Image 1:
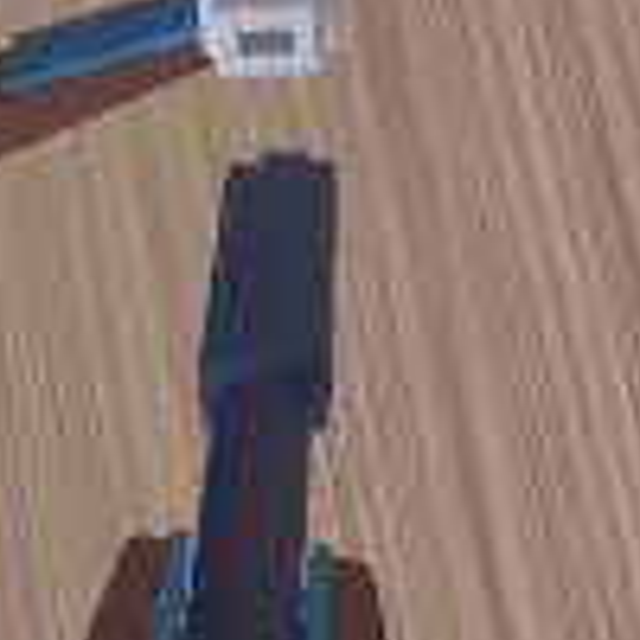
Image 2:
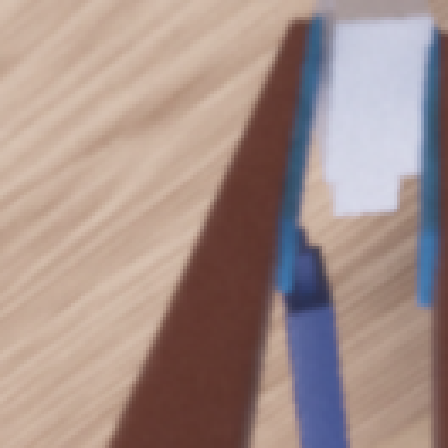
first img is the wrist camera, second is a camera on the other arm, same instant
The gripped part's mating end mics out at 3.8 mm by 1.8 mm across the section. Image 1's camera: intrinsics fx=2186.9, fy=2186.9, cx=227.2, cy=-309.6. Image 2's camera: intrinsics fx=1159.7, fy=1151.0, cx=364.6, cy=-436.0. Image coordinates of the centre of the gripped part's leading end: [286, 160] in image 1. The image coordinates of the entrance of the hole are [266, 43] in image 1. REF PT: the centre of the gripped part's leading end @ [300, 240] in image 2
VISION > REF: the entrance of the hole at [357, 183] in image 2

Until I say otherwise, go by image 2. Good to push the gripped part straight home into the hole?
Not yet. Tilt the gripped part's back end 8° to the left, pivoting on its tip. Shift the gripped part 0.56 cm to the right. Then push it straight in.

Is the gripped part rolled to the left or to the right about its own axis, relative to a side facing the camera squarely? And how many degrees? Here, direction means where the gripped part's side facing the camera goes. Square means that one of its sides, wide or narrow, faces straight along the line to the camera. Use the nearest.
Unclear from this view: probably between 2° left and 27° right. A closer look or another angle would help.
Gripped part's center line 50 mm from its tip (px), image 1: [244, 602]
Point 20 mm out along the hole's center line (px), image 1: [260, 199]
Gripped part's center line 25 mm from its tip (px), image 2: [320, 421]
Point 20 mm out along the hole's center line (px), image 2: [346, 335]
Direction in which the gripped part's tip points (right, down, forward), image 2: [-0.08, -0.96, -0.26]
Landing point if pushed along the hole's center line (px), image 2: [304, 179]
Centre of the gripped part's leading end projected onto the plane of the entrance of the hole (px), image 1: [287, 101]

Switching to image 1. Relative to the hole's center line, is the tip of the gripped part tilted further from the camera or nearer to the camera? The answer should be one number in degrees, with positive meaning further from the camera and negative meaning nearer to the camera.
+8
